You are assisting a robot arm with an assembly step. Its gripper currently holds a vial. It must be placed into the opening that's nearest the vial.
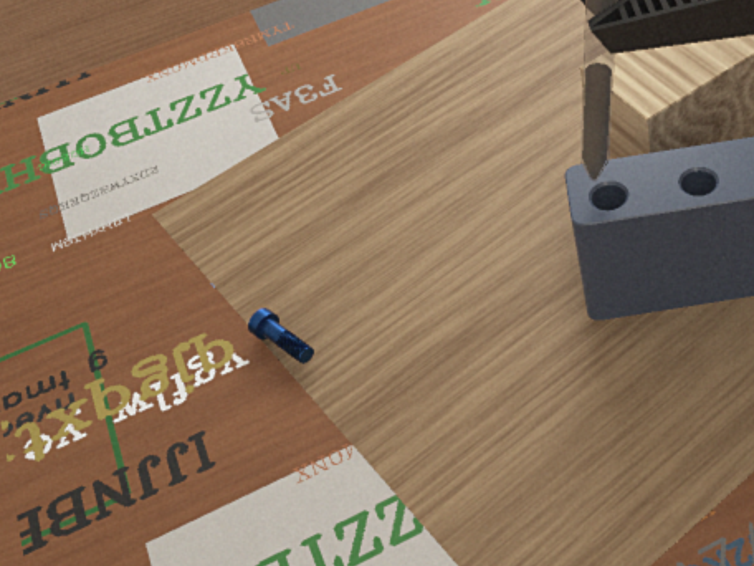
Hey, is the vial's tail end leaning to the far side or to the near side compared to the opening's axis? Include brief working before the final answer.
If it were straight, the vial would be seen about 44° from end-on
It's seen about 50° from end-on
Its tail end leans 50 - 44 = 6° to the far side, so its tip points to the near side
So: far side

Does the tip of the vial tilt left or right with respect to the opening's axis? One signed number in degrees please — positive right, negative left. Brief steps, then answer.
Tip at x=593, y=179
50 mm back along its center line: x=598, y=70
If it were straight, that would be at x=579, y=80
The difference has a component of 20.3 px right
At about 2.83 px/mm, that's 20.3 / 2.83 = 7.2 mm
Its tail end leans asin(7.2 / 50) = 8° that way, so its tip points left
So: -8

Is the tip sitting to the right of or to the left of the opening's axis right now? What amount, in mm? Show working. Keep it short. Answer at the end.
Tip at x=593, y=179, opening at x=608, y=195
Gap along the axis ≈ 6.1 mm
Pushed straight in, it lands at x=595, y=190
Its miss has a component of 12.6 px left
Scale that way ≈ 2.59 px/mm
Offset = 12.6 / 2.59 = 4.9 mm
So: left, 4.9 mm

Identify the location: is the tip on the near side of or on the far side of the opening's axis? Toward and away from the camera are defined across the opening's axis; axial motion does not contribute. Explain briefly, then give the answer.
Tip at x=593, y=179, opening at x=608, y=195
Gap along the axis ≈ 6.1 mm
Pushed straight in, it lands at x=595, y=190
Its miss has a component of 7.3 px to the far side
Scale that way ≈ 1.87 px/mm
Offset = 7.3 / 1.87 = 3.9 mm
So: far side
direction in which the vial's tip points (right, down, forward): [-0.03, 0.75, 0.66]
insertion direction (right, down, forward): [0.10, 0.67, 0.73]
